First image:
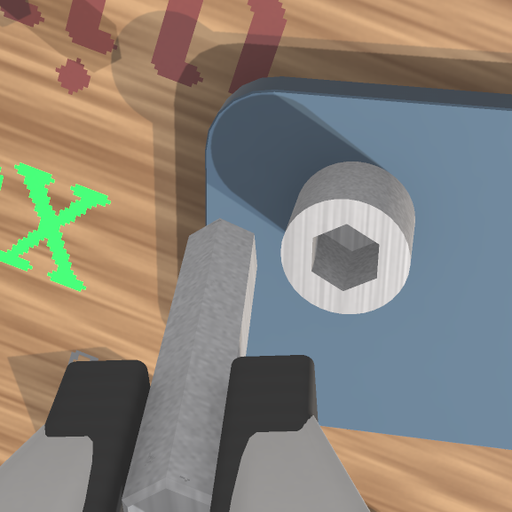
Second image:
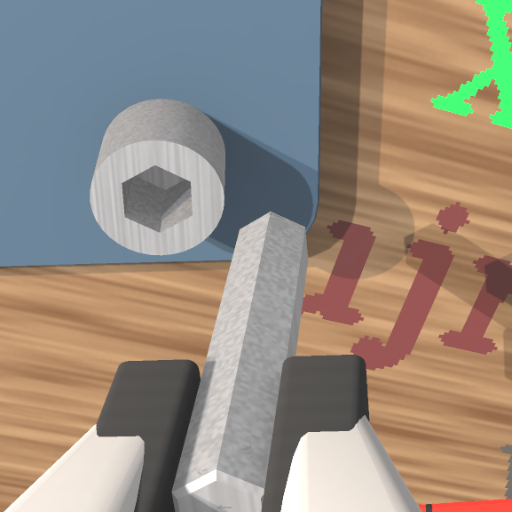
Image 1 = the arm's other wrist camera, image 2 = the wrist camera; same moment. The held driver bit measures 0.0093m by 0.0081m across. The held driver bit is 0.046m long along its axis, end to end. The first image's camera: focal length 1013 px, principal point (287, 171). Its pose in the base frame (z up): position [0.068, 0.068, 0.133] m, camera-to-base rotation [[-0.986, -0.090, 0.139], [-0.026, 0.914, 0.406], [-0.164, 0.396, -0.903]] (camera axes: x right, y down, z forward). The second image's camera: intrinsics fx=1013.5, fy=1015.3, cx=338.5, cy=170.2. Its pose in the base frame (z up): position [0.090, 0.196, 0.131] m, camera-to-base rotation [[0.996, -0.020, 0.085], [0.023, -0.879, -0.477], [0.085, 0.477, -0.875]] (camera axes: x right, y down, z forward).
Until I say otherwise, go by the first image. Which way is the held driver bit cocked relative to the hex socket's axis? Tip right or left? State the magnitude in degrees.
8° left
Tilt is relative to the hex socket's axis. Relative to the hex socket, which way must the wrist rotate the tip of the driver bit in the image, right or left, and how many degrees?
Right, 8 degrees
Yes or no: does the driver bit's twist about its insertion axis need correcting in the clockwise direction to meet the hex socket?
Yes
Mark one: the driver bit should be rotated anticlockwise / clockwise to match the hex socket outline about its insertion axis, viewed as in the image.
clockwise
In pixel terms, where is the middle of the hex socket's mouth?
(344, 258)
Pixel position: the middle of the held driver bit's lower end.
(223, 248)
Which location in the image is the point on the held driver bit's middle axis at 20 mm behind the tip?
(205, 344)
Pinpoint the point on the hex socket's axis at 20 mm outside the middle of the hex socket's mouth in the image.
(324, 343)
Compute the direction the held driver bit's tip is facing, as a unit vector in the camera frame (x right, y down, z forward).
[0.04, -0.44, 0.90]
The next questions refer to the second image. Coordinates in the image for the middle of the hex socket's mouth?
(157, 199)
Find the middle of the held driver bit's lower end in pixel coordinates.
(274, 242)
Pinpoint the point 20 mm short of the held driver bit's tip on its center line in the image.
(256, 337)
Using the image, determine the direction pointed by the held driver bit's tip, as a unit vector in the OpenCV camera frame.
[0.04, -0.44, 0.90]
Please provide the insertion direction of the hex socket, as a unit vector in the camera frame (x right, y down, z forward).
[-0.08, -0.48, 0.87]
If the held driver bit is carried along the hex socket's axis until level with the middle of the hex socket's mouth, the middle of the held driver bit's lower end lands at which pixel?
(273, 216)
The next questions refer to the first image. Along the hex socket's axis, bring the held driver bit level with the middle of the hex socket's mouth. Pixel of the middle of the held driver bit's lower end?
(234, 226)
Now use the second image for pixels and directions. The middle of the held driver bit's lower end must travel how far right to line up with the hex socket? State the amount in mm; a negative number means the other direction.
-14.8
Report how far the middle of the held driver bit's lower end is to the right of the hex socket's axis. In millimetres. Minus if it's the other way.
+14.8
